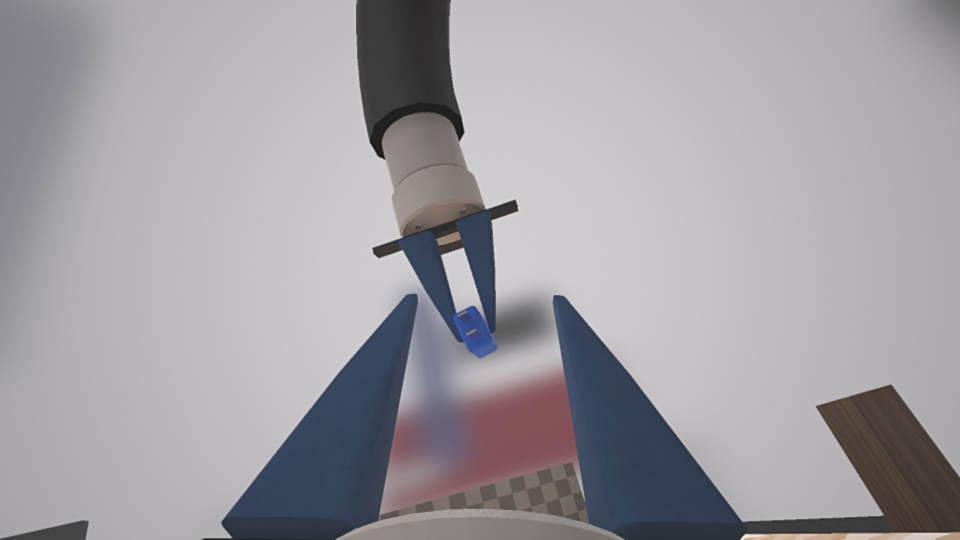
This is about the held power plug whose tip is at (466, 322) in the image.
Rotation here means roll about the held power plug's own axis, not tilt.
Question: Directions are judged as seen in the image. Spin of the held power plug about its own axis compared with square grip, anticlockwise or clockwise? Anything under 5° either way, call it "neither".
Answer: anticlockwise

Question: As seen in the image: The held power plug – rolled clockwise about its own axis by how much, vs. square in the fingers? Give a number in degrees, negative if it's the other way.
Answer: -10

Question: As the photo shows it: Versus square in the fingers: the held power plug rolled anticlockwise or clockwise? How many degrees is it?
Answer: anticlockwise, 10°

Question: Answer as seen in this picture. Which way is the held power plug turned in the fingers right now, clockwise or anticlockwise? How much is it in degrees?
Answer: anticlockwise, 10°
